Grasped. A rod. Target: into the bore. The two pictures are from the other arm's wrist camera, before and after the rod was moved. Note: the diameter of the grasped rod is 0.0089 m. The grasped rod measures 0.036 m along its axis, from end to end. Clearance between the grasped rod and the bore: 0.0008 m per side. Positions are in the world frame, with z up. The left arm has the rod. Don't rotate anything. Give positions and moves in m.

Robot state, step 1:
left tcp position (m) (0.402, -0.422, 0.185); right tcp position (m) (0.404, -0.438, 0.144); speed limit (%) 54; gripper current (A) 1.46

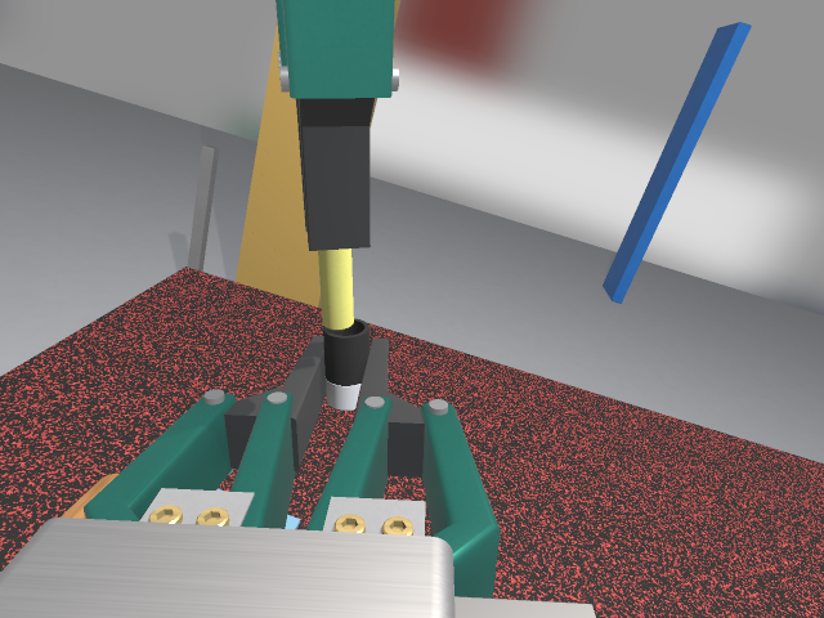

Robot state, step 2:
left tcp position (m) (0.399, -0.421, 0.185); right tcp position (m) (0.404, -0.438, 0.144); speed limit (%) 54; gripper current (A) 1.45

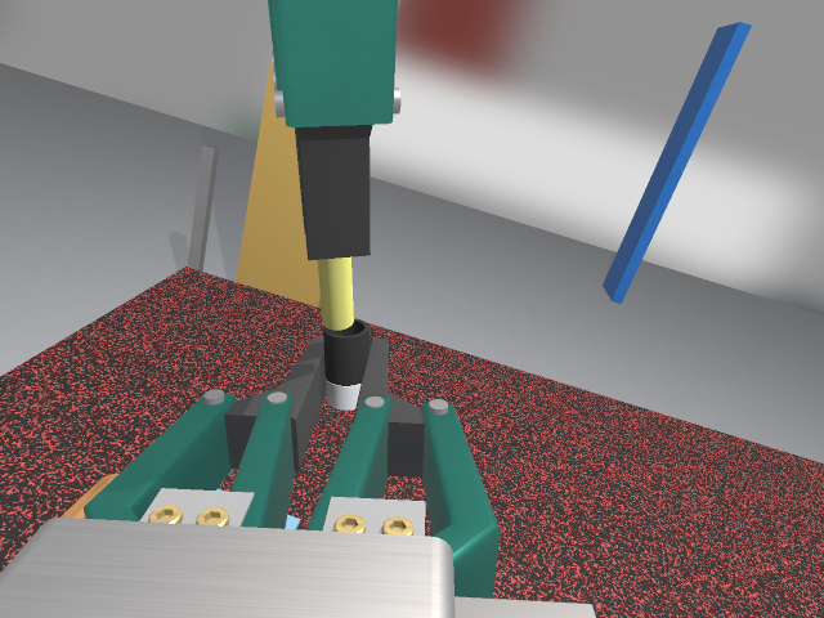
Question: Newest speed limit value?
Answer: 54%
